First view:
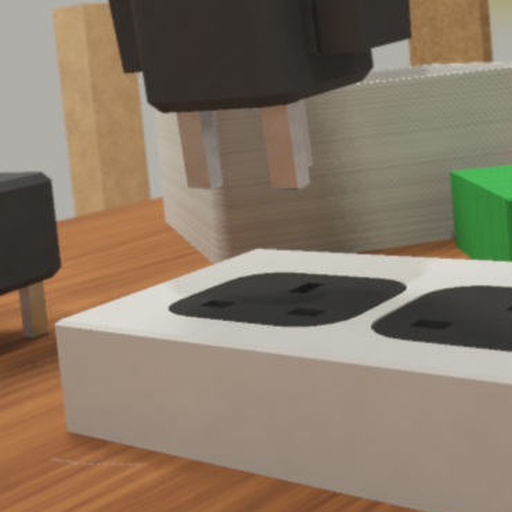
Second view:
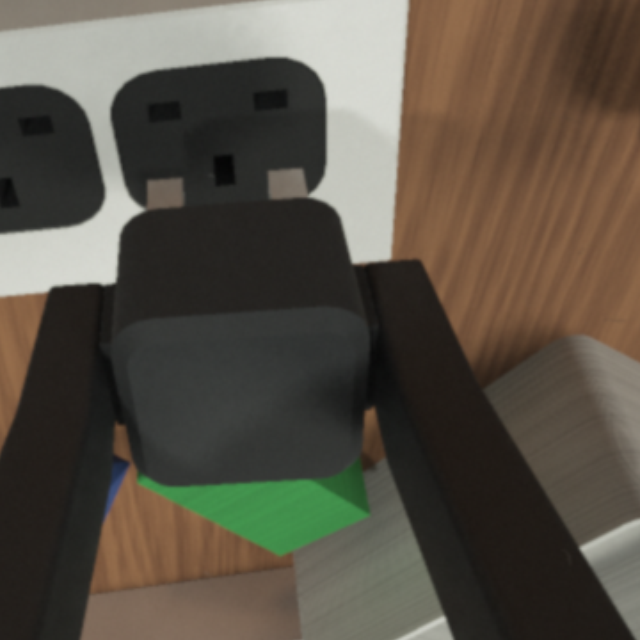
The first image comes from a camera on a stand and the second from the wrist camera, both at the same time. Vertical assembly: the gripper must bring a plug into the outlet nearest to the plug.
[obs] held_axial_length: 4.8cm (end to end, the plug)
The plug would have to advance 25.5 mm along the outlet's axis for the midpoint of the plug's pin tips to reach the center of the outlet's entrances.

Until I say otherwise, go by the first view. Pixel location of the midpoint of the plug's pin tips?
[274, 177]
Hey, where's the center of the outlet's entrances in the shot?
[287, 296]
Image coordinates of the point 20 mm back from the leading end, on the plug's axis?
[260, 82]
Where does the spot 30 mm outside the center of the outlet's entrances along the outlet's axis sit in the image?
[273, 155]
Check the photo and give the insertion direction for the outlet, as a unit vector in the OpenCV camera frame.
[0.10, 0.99, 0.08]
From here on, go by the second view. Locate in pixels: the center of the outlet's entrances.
[221, 143]
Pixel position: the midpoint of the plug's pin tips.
[228, 222]
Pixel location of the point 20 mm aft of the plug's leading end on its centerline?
[233, 292]
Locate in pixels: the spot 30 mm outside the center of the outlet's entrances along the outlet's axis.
[228, 239]
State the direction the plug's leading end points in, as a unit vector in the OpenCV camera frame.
[0.00, -0.64, 0.77]
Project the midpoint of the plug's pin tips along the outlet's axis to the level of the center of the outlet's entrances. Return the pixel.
[221, 142]
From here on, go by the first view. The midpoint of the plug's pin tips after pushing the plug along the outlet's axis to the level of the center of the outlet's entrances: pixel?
[286, 296]
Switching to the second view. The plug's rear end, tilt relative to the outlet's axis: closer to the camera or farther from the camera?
Closer
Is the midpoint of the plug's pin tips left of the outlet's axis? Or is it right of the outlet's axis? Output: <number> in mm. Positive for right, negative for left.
+0.1
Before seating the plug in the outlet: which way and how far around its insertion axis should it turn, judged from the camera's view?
counterclockwise 1.7°
